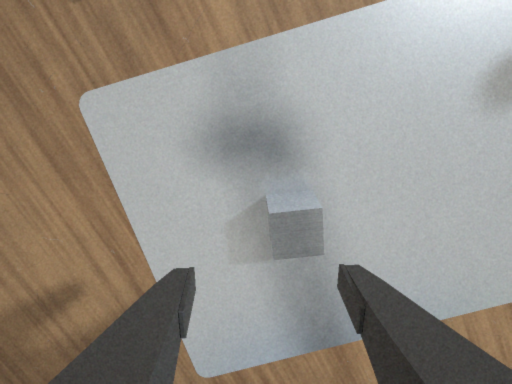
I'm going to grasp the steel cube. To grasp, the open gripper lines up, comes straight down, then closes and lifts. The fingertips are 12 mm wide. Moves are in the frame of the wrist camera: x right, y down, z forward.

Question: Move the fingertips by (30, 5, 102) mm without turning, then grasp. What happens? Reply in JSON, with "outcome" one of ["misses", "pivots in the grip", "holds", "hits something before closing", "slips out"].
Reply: {"outcome": "slips out"}

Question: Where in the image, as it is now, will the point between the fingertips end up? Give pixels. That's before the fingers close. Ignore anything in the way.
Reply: (303, 250)

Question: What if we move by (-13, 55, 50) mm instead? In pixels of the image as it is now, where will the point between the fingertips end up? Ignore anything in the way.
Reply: (243, 350)

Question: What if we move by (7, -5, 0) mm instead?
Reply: (282, 266)

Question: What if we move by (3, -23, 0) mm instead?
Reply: (272, 226)

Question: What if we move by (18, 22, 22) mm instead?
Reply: (301, 308)
